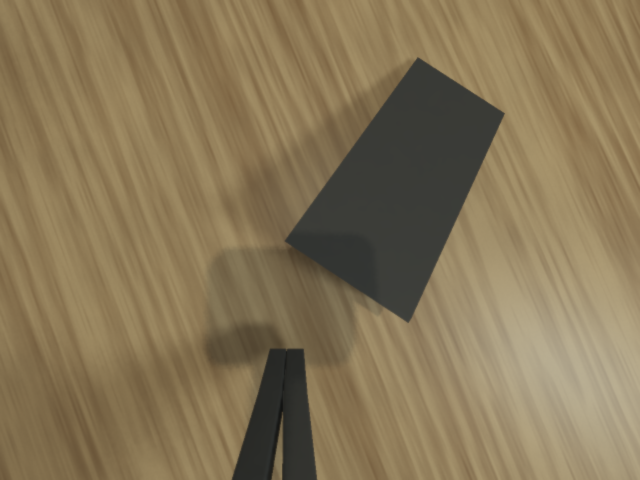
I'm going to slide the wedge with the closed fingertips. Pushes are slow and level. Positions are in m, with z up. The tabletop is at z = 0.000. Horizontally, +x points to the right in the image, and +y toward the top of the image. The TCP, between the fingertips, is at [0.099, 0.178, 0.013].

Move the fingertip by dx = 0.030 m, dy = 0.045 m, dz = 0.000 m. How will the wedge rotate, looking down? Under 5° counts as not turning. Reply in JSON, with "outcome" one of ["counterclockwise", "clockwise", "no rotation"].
{"outcome": "no rotation"}

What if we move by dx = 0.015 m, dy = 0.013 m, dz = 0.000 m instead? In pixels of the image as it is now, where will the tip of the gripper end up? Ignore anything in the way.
[320, 326]

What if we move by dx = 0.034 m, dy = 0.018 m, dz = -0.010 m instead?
[362, 309]

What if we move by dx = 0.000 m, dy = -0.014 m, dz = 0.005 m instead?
[286, 394]

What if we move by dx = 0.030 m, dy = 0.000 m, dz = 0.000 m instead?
[355, 355]

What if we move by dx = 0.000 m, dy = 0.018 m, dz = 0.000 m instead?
[287, 313]
